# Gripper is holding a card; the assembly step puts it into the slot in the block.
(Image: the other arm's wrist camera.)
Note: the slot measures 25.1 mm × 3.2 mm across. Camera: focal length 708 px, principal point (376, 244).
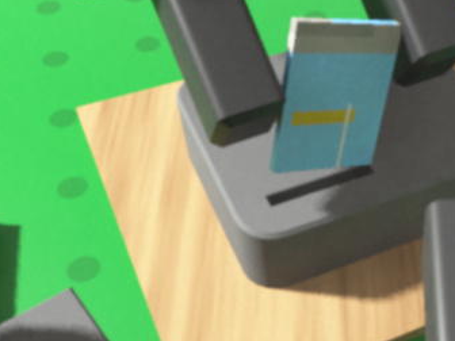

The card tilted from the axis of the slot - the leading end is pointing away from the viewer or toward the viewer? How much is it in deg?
toward, 19 degrees
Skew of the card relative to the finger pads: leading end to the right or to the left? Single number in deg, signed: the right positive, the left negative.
-17
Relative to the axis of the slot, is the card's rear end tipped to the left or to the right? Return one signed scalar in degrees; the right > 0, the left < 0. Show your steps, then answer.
Leading end at (321, 166)
30 mm back along its center line: (348, 31)
If it were straight, that would be at (321, 52)
The difference has a component of 27.5 px to the right
At about 5.32 px/mm, that's 27.5 / 5.32 = 5.2 mm
Its rear end leans asin(5.2 / 30) = 10° that way, so its leading end points to the left
So: 10
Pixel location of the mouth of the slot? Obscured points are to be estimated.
(321, 183)
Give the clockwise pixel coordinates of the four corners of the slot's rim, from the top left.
(266, 196), (368, 162), (375, 172), (271, 206)
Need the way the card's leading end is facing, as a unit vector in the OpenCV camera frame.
[-0.21, 0.82, 0.54]
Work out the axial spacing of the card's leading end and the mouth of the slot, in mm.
5.4 mm
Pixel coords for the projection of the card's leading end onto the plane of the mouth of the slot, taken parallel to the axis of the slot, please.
(321, 183)
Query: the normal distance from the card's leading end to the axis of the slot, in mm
0.1 mm
